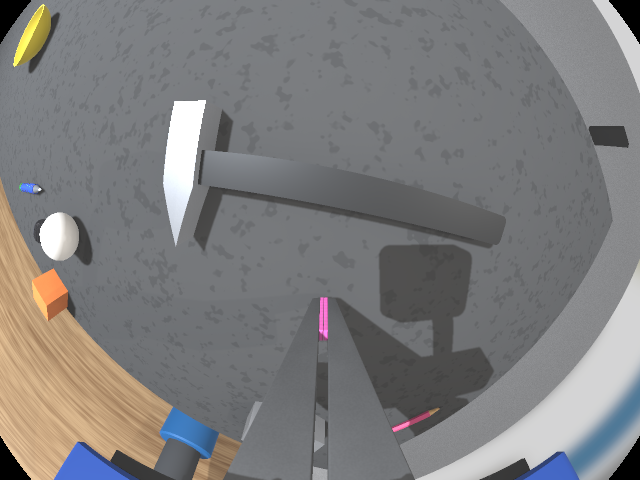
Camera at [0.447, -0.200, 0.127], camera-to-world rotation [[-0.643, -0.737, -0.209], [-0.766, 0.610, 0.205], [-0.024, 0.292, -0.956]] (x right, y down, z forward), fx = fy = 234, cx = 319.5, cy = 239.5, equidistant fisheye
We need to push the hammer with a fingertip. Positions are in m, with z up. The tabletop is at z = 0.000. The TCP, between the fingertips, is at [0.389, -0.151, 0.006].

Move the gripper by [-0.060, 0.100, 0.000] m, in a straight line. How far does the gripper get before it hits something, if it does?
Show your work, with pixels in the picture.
Path of the gripper's tip: [323, 301] to [279, 401]
Height above the table: 0.006 m to 0.006 m
Nothing is in the way.
Answer: All the way
